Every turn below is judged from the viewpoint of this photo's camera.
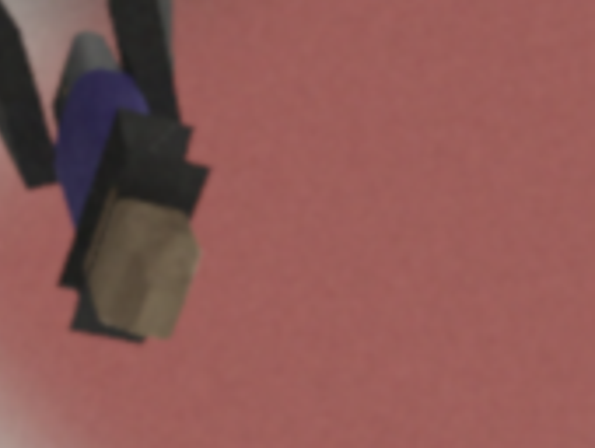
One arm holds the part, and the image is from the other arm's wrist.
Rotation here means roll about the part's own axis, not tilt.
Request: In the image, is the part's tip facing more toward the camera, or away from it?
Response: Toward
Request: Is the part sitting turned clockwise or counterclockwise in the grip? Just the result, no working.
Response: Clockwise
